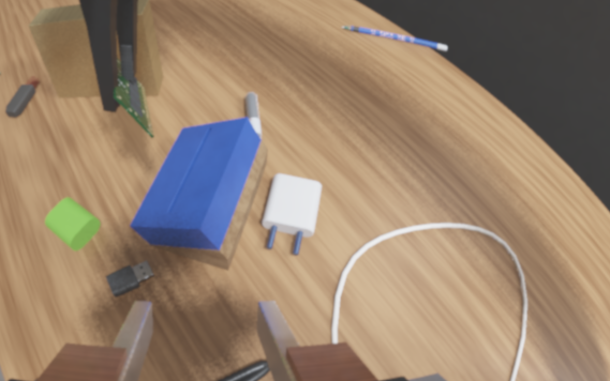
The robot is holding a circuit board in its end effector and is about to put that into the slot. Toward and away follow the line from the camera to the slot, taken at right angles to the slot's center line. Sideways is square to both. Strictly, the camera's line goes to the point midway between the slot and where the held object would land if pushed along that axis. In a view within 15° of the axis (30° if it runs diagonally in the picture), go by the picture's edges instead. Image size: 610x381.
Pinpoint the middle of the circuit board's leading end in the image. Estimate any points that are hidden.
(147, 109)
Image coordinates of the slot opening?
(191, 166)
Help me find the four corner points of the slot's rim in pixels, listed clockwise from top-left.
(208, 128), (211, 127), (170, 211), (167, 211)
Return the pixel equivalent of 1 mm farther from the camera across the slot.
0.8
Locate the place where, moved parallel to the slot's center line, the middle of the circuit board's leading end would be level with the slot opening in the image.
(195, 170)
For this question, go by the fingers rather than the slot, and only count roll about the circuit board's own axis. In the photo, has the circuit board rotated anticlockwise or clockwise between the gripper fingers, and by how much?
It has rotated 26° anticlockwise between the fingers.
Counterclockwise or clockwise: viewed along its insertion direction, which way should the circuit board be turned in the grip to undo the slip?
It should be turned clockwise in the grip.
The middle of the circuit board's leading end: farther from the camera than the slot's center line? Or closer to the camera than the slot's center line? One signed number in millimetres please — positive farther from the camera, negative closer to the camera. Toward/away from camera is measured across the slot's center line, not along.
-7
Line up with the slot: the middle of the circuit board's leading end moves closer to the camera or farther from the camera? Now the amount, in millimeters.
farther, 7 mm
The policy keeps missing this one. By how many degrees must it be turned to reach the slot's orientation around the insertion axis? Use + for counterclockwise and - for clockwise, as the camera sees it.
-39°
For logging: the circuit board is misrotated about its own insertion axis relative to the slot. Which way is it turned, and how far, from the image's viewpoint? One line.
counterclockwise 39 degrees
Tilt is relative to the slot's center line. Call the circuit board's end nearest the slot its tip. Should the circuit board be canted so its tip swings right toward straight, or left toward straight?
Left
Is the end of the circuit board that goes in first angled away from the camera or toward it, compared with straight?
toward
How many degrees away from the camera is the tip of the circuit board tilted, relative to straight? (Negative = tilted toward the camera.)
-3°
